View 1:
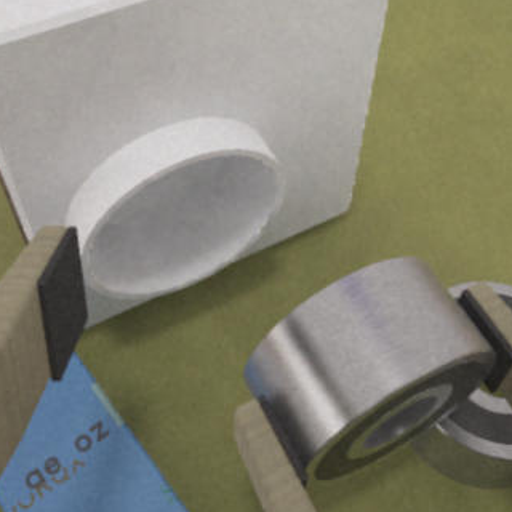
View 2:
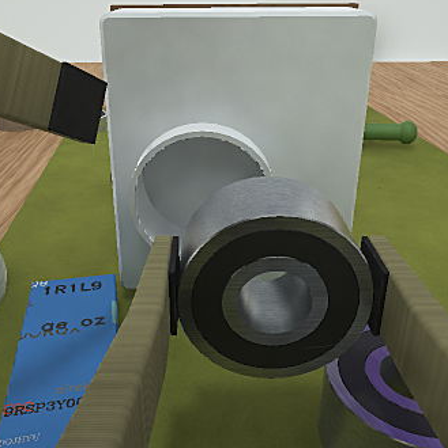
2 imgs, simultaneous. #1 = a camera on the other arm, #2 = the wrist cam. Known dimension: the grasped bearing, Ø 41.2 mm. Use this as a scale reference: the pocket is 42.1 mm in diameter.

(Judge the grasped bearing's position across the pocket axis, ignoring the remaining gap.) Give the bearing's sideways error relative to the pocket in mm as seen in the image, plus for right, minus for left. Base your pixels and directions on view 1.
+15.6 mm

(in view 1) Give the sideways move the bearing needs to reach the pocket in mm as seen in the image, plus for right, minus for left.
-15.6 mm

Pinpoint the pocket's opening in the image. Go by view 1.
(188, 228)

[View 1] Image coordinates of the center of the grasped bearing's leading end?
(340, 327)

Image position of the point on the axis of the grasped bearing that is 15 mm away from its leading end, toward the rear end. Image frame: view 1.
(384, 396)

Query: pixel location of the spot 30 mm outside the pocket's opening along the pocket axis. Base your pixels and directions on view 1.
(255, 349)

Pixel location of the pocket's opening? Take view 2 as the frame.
(202, 202)

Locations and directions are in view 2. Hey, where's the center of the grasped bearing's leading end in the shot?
(264, 253)

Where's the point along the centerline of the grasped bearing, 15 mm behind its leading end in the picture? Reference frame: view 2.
(271, 288)

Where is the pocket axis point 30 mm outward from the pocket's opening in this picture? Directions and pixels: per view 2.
(201, 250)

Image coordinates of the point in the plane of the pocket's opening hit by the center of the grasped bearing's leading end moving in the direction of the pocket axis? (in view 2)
(253, 197)

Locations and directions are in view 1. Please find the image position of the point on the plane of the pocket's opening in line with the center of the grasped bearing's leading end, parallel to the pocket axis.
(256, 195)
